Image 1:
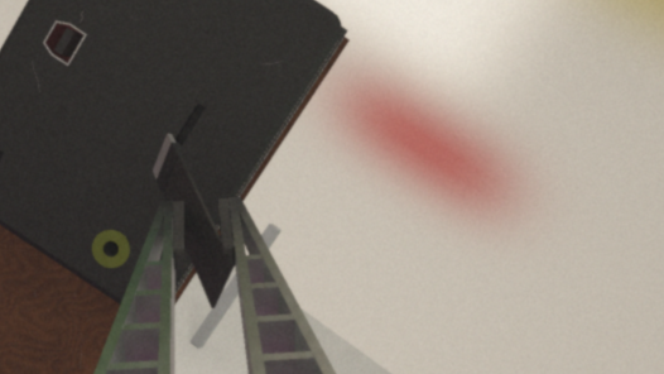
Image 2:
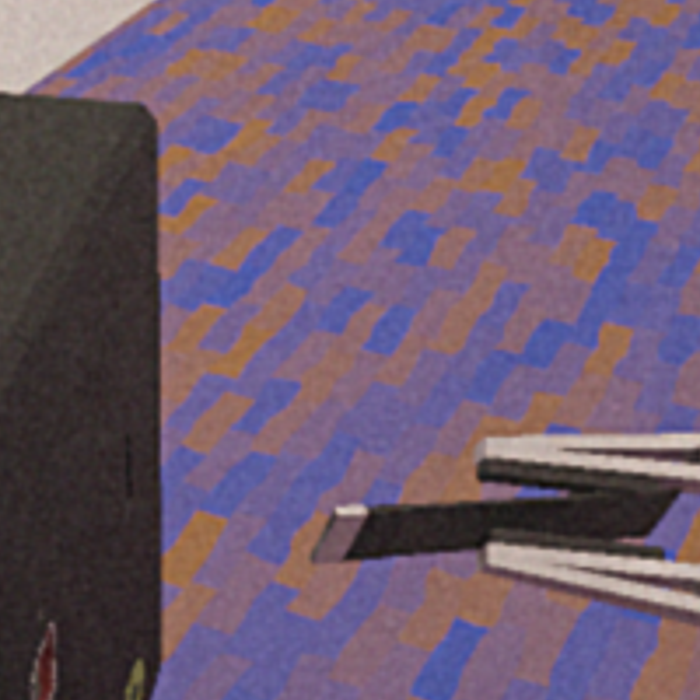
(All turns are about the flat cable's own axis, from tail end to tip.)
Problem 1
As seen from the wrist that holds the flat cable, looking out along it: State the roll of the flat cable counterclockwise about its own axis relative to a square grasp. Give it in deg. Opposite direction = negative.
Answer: -25
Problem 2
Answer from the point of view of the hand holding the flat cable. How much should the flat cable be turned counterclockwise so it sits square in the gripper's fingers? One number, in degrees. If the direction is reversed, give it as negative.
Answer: 25
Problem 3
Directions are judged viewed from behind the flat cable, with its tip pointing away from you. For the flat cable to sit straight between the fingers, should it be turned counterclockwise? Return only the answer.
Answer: Yes
